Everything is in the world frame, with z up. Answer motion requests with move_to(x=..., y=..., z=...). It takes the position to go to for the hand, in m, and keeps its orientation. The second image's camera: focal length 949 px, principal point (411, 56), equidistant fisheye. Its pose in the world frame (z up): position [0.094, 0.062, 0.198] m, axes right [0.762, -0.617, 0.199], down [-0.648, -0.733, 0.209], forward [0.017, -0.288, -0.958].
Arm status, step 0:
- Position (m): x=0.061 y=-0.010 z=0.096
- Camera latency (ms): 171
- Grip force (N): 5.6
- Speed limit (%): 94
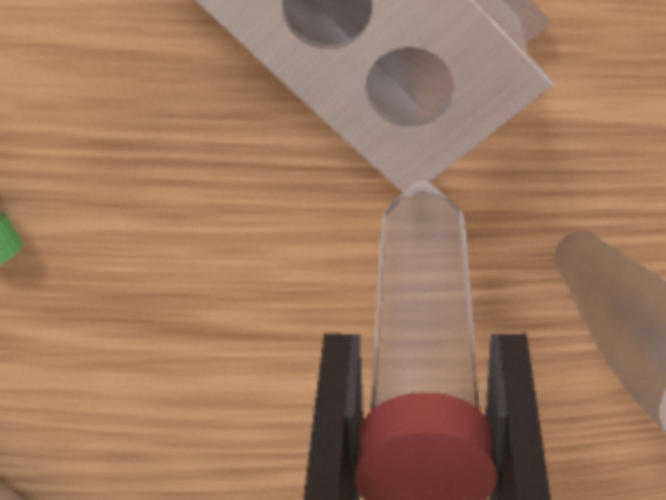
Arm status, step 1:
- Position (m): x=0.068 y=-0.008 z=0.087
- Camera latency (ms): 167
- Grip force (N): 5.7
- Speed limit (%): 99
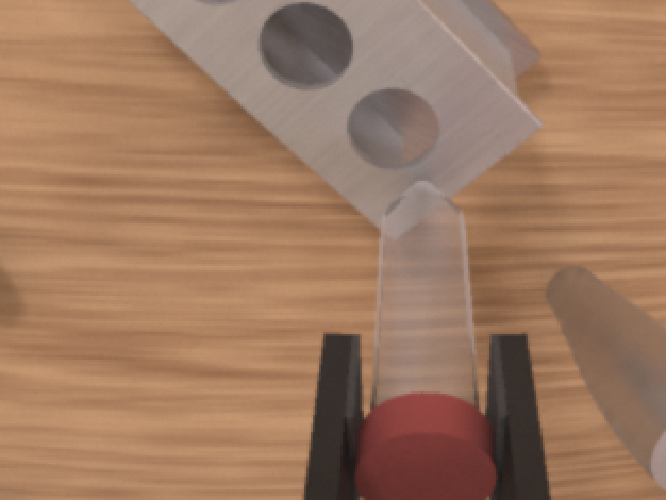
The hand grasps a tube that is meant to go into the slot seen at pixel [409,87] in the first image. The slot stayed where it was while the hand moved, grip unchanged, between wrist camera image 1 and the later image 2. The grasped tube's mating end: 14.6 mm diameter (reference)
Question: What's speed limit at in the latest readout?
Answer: 99%
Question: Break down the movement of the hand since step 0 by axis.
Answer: x=0.007 y=0.002 z=-0.009
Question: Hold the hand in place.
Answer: move_to(x=0.068, y=-0.008, z=0.087)
